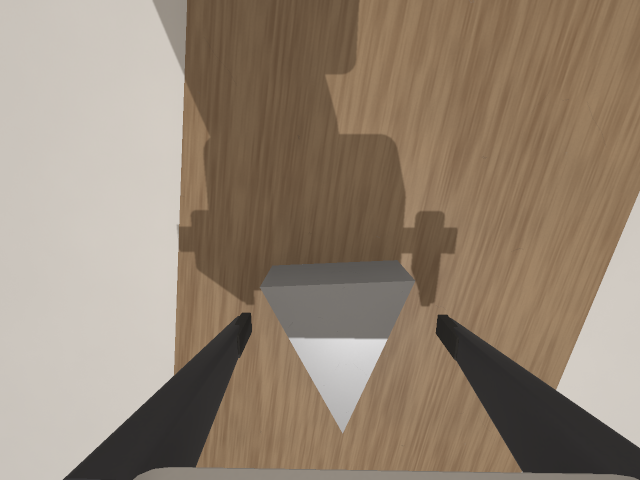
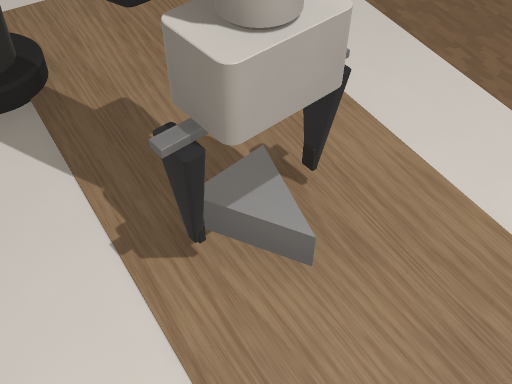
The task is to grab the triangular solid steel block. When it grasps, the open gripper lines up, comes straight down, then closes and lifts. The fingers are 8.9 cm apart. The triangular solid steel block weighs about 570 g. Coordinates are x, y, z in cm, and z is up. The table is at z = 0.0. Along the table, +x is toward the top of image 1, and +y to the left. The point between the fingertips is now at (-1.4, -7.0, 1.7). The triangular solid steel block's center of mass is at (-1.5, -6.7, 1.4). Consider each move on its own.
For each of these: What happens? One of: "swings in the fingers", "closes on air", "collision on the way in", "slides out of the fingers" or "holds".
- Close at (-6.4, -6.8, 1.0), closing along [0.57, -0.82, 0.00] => slides out of the fingers
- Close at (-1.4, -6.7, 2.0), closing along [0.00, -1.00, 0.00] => holds
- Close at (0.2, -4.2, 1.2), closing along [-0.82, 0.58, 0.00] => slides out of the fingers
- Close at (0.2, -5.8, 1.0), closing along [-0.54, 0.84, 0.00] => slides out of the fingers
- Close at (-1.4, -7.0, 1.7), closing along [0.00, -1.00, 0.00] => holds
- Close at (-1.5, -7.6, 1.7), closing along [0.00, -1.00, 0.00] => holds
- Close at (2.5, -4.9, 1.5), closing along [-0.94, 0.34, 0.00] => slides out of the fingers
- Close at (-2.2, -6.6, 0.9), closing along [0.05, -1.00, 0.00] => holds
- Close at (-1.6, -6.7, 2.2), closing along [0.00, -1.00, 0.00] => holds
